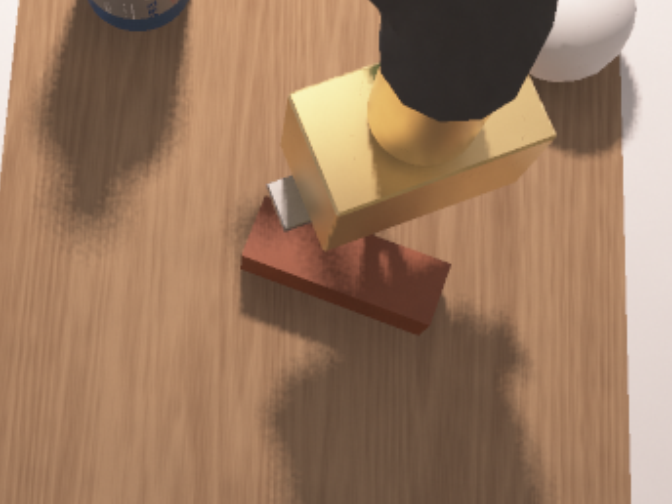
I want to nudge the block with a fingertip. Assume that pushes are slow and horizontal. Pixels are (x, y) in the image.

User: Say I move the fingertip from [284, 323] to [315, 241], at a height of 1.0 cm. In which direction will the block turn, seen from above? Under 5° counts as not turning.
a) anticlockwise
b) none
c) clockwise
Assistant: c

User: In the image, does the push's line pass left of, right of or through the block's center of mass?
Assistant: Left of it

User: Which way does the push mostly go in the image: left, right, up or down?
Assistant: up
